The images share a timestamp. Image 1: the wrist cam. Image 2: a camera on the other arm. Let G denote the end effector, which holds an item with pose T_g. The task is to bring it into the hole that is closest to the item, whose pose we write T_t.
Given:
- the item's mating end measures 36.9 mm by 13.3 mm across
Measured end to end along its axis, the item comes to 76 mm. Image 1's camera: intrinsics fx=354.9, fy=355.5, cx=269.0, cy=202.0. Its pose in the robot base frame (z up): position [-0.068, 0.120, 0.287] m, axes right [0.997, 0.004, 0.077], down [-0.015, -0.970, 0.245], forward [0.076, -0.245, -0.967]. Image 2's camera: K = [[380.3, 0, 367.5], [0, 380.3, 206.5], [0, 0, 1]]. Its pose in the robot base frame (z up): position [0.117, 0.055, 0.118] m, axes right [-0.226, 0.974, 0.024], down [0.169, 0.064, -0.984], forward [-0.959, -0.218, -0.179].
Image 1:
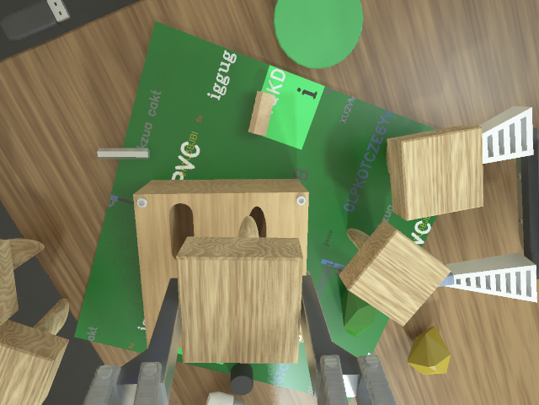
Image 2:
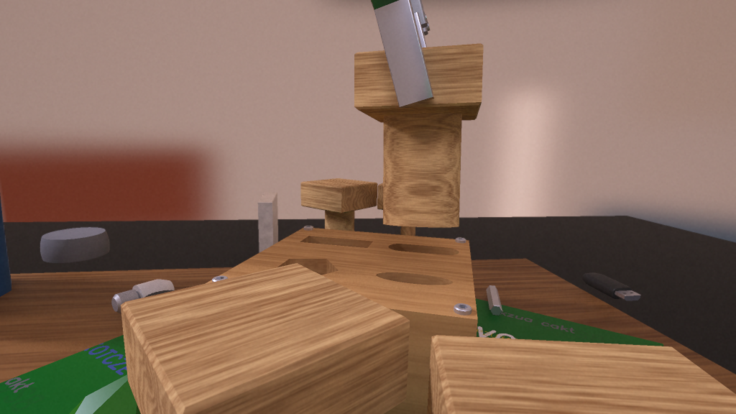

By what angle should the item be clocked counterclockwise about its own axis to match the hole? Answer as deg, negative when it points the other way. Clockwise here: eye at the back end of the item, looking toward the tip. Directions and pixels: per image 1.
1

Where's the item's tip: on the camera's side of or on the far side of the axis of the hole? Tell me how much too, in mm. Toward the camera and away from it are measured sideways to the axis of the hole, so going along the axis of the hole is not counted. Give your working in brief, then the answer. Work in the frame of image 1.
Image 1: tip at x=248, y=243, hole at x=256, y=232
Image 2: tip at x=420, y=224, hole at x=413, y=278
Let g be the gap along the axis, d the offset away from image 1's camera, and s the offset to the right in image 1
s ≈ -6.2 mm
In image 1 it looks 6.4 mm out along the axis: 0.33 g + 0.94 d + 0.04 s = 6.4
In image 2 it looks 25.9 mm out along the axis: 0.94 g - 0.35 s = 25.9
Solving: g = 25.2 mm, d = -1.8 mm
Answer: camera's side, 1.8 mm

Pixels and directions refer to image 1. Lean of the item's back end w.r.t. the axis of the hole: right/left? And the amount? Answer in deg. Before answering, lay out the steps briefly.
Tip at x=248, y=243
50 mm back along its center line: x=243, y=283
If it were straight, that would be at x=250, y=279
The difference has a component of 7.2 px left
At about 2.03 px/mm, that's 7.2 / 2.03 = 3.5 mm
Its back end leans asin(3.5 / 50) = 4° that way, so its tip points right
Answer: left, 4 deg

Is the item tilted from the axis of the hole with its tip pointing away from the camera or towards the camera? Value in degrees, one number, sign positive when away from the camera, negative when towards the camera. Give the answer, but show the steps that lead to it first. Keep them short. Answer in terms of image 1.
Tip at x=248, y=243
50 mm back along its center line: x=243, y=283
If it were straight, that would be at x=250, y=279
The difference has a component of 3.2 px away from the camera
At about 1.86 px/mm, that's 3.2 / 1.86 = 1.7 mm
Its back end leans asin(1.7 / 50) = 2° that way, so its tip points towards the camera
Answer: -2
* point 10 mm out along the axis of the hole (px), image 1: x=257, y=236
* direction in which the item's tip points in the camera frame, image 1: [-0.01, -0.28, 0.96]
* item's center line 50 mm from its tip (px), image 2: x=421, y=120
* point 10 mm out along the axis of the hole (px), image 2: x=414, y=258
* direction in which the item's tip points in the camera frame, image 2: [0.00, 0.99, 0.10]
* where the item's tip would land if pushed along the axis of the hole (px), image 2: x=417, y=274
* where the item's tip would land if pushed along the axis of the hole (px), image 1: x=247, y=230

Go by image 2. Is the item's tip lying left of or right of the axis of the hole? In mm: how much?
right, 1.8 mm

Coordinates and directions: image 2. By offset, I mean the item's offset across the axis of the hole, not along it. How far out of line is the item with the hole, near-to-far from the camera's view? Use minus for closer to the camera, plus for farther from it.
+6.2 mm
